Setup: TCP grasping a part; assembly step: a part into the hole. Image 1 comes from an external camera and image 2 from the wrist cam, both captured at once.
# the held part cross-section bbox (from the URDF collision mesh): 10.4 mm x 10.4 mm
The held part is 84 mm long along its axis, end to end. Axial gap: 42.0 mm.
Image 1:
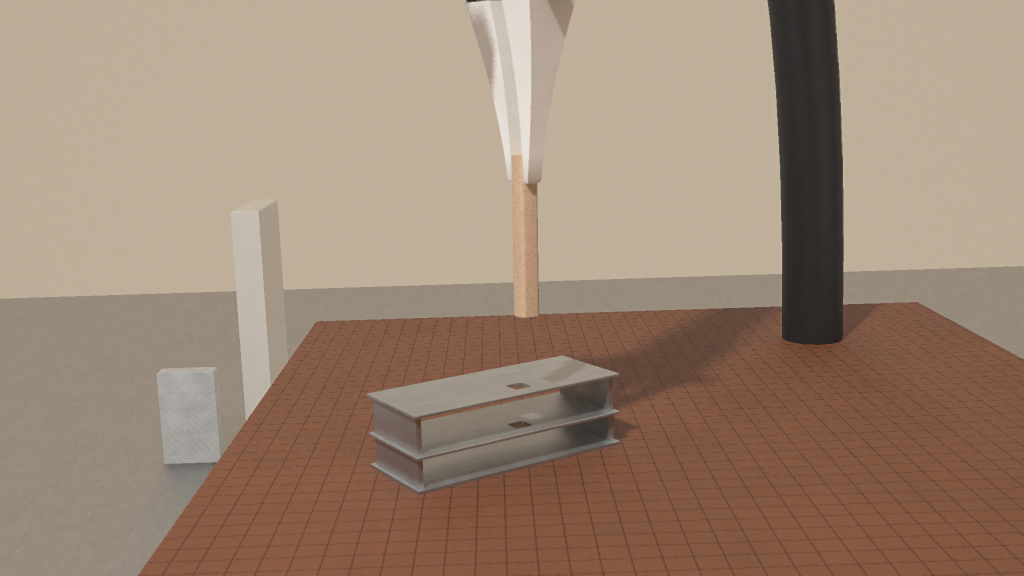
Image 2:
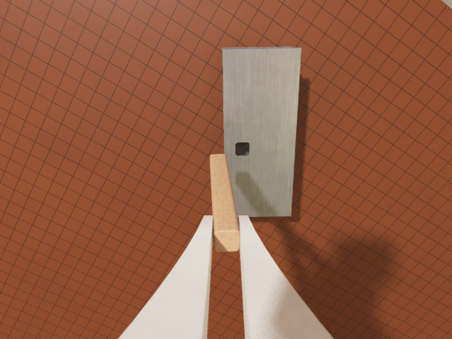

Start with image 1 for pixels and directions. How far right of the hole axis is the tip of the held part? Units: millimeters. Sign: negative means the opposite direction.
+5.3
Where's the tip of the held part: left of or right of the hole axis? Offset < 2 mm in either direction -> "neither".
Right
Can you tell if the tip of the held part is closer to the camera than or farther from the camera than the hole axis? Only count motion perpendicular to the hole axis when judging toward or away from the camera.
Closer
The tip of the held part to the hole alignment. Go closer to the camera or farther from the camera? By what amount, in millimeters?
17.8 mm farther
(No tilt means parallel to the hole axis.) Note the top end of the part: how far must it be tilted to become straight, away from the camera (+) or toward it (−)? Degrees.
-4°
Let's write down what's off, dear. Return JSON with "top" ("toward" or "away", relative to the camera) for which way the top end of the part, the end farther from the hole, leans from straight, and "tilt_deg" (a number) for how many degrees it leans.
{"top": "away", "tilt_deg": 4}
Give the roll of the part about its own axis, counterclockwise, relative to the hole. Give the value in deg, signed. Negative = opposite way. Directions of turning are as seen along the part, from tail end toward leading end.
-1
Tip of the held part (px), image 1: (526, 316)
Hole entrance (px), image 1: (518, 386)
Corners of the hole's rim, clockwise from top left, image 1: (504, 385), (521, 382), (532, 386), (515, 389)
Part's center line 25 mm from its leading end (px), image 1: (525, 268)
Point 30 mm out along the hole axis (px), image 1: (516, 331)
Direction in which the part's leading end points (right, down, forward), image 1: [0.02, 0.99, 0.11]
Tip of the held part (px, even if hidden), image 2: (218, 161)
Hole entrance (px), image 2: (242, 149)
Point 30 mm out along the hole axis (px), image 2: (245, 162)
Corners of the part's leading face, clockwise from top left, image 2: (210, 154), (225, 154), (225, 168), (210, 168)
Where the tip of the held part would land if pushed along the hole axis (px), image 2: (218, 142)
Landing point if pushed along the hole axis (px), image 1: (528, 394)
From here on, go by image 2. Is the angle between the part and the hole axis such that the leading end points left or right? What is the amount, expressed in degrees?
3° left
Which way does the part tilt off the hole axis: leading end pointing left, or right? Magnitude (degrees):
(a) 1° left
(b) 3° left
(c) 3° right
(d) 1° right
b
